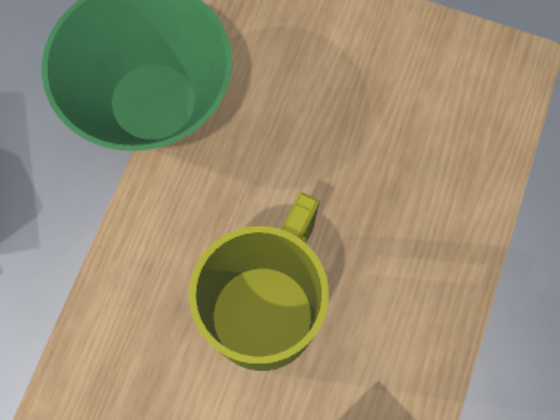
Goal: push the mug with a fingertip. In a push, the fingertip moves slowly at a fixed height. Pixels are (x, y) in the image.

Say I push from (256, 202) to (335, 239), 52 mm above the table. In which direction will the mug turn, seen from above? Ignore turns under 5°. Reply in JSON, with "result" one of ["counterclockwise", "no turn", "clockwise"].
{"result": "clockwise"}
